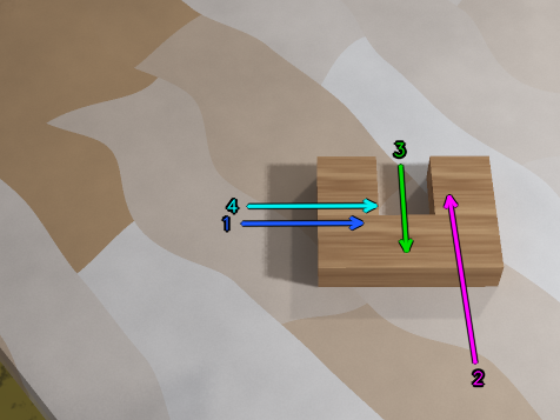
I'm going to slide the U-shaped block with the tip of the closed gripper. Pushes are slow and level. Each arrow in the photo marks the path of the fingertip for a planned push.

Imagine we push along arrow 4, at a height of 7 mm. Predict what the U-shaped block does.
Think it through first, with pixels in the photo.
The push goes from [248, 206] to [374, 205].
In the photo, it goes mostly right.
The center of mass is at [405, 225].
The push's line passes above the center of mass.
Pushing right, above the center of mass, turns it clockwise.
Answer: It slides, and turns clockwise by about 25° (seen from above).
